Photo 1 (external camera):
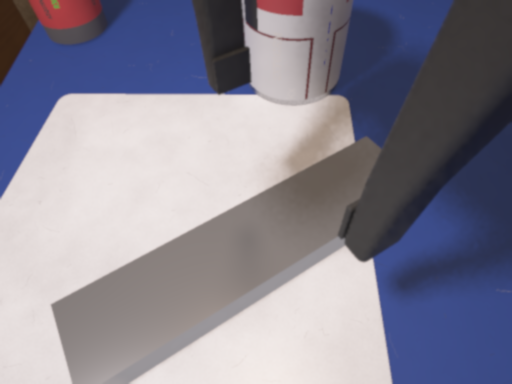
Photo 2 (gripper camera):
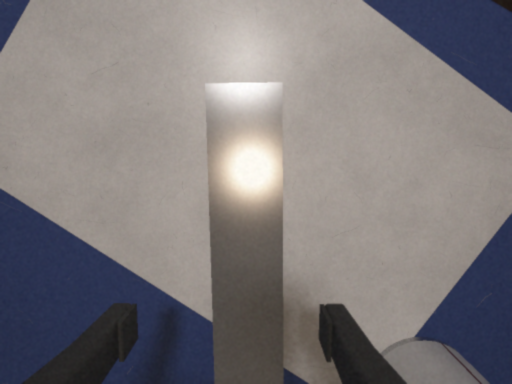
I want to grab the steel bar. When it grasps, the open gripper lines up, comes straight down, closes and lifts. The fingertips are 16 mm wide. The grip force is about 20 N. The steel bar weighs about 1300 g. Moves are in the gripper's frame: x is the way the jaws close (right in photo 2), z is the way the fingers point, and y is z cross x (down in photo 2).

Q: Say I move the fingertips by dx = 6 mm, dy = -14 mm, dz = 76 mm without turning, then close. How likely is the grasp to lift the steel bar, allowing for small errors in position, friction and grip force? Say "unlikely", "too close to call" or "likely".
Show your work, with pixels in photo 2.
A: Open fingertips: [187, 238] and [304, 239]
Their height above the table: 8 mm
Way in: clear.
The fingers overlap it by 12 mm from their tips.
Width at the pads: 44 mm
Once gripped, the pads press on it head-on.
Weight: about 1300 g
Center of mass: [246, 240], 1 mm horizontally from the middle of where it's gripped
The pads can hold that.
Answer: likely

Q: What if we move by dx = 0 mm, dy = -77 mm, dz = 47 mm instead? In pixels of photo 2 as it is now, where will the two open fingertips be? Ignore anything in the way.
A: [163, 138] and [305, 139]
